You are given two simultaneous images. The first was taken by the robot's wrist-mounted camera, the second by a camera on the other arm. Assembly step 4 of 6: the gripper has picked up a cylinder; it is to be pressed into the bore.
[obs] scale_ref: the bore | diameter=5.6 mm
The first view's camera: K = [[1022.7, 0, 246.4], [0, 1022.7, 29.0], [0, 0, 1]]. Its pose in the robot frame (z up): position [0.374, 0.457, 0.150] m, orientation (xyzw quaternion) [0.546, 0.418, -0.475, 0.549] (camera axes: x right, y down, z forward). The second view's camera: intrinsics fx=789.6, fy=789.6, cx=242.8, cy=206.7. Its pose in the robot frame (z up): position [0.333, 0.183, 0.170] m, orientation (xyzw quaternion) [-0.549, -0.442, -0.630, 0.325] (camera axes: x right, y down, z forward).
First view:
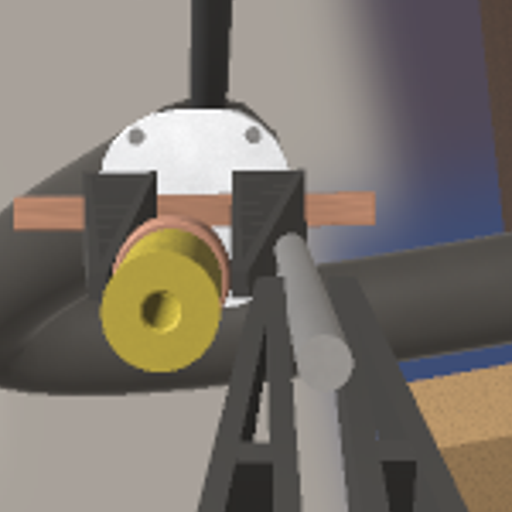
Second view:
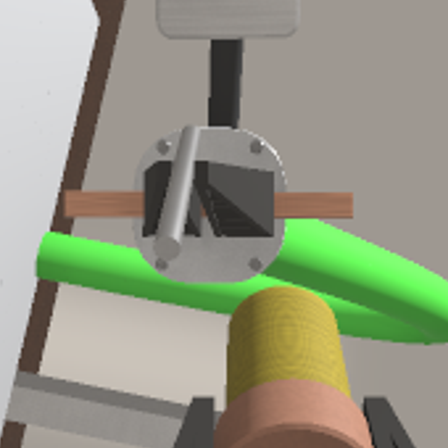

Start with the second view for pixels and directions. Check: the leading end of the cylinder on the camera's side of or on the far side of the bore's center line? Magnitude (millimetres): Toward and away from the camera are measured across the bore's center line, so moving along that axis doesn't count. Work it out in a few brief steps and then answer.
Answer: The second view: tip at (166, 248), bore at (282, 333)
The first view: tip at (291, 250), bore at (160, 311)
Let g be the gap along the axis, d the offset away from the second view's camera, and s the offset to the right in the second view
s ≈ -20.5 mm
In the second view it looks 16.1 mm out along the axis: 0.55 g - 0.83 d - 0.11 s = 16.1
In the first view it looks -14.2 mm out along the axis: 0.22 g + 0.9 d + 0.38 s = -14.2
Solving: g = 10.5 mm, d = -9.7 mm
Final answer: camera's side, 9.7 mm
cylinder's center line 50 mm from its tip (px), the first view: (315, 330)
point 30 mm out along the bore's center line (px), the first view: (143, 362)
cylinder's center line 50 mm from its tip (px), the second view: (187, 150)
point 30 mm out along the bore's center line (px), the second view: (275, 251)
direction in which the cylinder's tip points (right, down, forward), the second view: [-0.01, 0.41, -0.91]
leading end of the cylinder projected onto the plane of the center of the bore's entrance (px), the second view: (161, 278)
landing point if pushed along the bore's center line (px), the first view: (287, 240)
